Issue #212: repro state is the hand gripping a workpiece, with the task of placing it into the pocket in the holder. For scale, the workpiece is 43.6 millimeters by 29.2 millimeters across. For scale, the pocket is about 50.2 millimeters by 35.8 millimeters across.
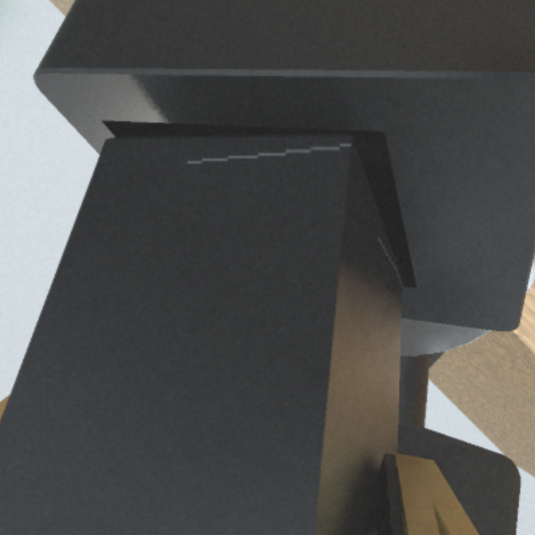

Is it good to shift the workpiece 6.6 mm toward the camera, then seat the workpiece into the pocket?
No. That move goes the wrong way. Tilt the workpiece's rear end 2.8° left, pivoting on its leading end. Move the workpiece 6.6 mm away from the camera. Then push it straight in.
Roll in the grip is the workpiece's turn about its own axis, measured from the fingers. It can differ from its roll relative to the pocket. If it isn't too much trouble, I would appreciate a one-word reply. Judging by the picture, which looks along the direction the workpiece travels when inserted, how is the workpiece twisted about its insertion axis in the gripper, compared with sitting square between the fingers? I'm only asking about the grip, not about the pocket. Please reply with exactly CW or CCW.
CCW
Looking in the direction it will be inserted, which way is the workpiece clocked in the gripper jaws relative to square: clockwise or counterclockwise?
Counterclockwise
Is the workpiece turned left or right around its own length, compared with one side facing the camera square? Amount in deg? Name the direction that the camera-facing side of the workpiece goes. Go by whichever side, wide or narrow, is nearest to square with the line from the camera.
Left, 20.0°
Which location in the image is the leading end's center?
(276, 214)
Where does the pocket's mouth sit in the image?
(282, 216)
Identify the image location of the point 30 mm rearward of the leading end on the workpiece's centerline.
(234, 475)
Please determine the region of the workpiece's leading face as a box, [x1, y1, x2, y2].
[116, 133, 396, 272]
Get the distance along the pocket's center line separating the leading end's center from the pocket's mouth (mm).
2.5 mm
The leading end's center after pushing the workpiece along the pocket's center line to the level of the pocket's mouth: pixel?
(280, 197)
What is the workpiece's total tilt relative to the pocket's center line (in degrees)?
2.8°
